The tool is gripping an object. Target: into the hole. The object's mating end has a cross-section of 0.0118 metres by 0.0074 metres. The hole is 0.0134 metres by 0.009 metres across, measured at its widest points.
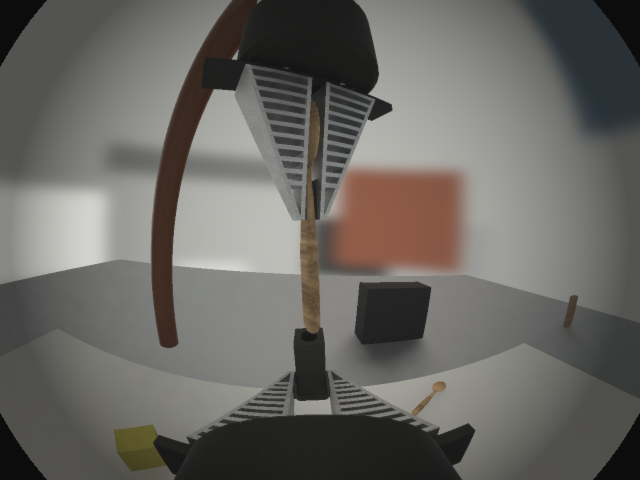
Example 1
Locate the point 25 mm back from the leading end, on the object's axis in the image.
(310, 287)
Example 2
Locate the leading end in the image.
(312, 330)
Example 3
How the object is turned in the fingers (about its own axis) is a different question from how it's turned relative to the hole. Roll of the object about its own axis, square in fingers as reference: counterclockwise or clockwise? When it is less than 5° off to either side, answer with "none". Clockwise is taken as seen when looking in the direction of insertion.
none
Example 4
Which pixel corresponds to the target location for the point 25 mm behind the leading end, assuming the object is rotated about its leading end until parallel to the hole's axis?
(310, 287)
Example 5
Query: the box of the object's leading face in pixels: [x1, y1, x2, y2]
[307, 328, 317, 333]
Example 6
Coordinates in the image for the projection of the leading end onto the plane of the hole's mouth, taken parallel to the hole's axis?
(312, 339)
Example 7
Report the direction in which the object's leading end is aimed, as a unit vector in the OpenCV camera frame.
[0.03, 1.00, 0.06]
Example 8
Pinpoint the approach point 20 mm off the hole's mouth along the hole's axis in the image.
(307, 303)
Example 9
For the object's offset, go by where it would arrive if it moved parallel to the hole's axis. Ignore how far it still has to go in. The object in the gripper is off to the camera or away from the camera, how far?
To the camera, 4.5 mm.
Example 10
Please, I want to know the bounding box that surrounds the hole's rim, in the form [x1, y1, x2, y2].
[301, 330, 316, 341]
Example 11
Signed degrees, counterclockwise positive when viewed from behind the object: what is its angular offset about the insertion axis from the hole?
+26
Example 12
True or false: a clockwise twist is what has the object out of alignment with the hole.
False
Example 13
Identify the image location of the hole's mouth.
(308, 335)
